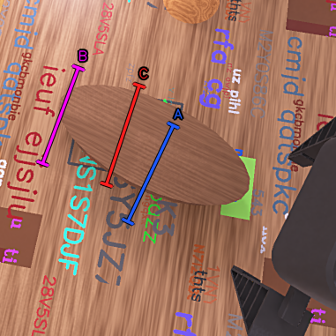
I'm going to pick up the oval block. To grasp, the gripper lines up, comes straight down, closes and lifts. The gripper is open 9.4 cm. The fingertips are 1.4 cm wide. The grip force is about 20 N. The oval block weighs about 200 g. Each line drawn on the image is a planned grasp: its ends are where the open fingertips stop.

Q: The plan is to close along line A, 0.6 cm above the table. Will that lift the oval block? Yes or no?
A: No
